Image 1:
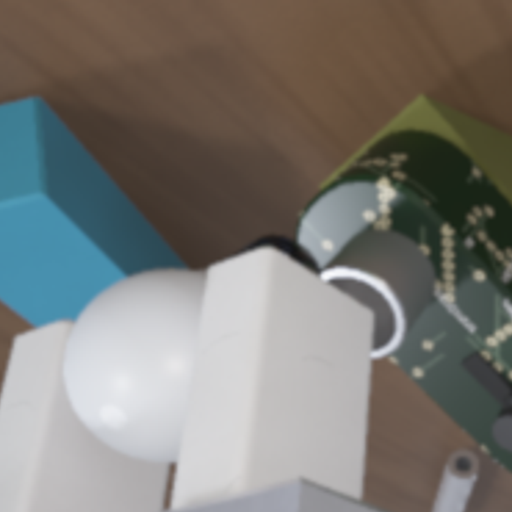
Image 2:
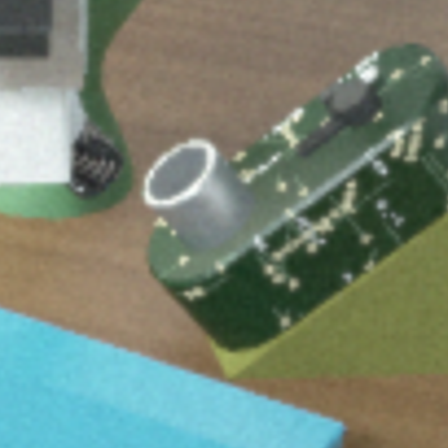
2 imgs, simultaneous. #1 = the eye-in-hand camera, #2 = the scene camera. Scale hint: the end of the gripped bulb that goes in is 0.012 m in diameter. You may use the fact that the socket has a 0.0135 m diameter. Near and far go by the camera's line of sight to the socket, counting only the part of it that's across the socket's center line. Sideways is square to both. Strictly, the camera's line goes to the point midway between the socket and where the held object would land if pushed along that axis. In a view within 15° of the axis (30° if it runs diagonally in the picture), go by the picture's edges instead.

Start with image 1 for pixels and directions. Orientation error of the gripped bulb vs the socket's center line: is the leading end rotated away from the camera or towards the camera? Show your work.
If it were straight, the gripped bulb would be seen about 41° from end-on
It's seen about 39° from end-on
Its back end leans 41 - 39 = 2° towards the camera, so its leading end points away from the camera
=> Away
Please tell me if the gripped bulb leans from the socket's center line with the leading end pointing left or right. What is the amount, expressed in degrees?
3° right
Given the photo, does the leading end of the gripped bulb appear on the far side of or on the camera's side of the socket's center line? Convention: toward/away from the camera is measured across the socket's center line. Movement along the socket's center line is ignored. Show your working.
Image 1: leading end at (285, 272), socket at (354, 314)
Image 2: leading end at (100, 175), socket at (178, 172)
Let g be the gap along the axis, d the offset away from image 1's camera, and s the offset to the right in image 1
s ≈ -11.1 mm
In image 1 it looks 1.1 mm out along the axis: 0.65 g + 0.76 d + 0.04 s = 1.1
In image 2 it looks 9.0 mm out along the axis: 0.85 g - 0.53 d - 0.01 s = 9.0
Solving: g = 7.6 mm, d = -4.5 mm
=> Camera's side
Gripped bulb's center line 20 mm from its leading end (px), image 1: (203, 341)
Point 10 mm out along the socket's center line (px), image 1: (324, 350)
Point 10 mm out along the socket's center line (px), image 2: (147, 138)
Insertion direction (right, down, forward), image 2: [0.61, 0.62, 0.49]
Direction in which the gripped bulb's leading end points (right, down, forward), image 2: [0.65, 0.60, 0.45]
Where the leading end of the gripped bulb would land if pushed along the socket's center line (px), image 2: (124, 201)
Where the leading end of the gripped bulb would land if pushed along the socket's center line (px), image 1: (310, 247)
